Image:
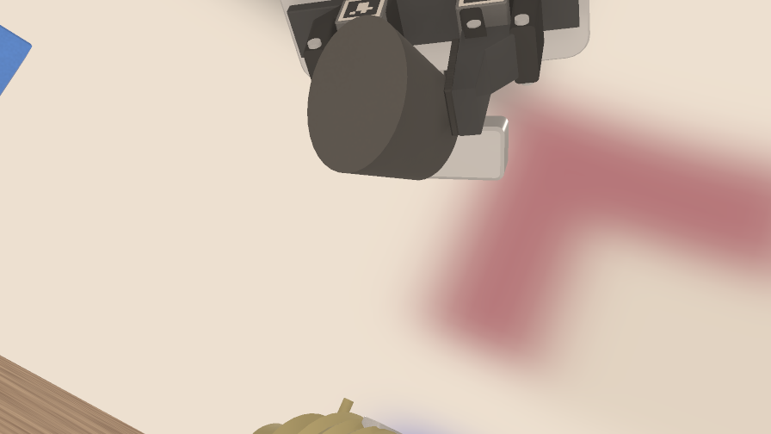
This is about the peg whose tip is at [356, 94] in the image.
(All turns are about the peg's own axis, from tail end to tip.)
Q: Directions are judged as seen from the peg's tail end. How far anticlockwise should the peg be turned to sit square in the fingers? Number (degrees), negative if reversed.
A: -17

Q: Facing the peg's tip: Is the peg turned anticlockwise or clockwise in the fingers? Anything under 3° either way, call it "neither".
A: Clockwise

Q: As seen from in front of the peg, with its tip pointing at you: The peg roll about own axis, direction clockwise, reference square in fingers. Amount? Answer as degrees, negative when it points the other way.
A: 17

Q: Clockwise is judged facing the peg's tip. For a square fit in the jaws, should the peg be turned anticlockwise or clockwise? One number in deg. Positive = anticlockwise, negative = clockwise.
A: 17

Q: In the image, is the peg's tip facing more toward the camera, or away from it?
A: Toward
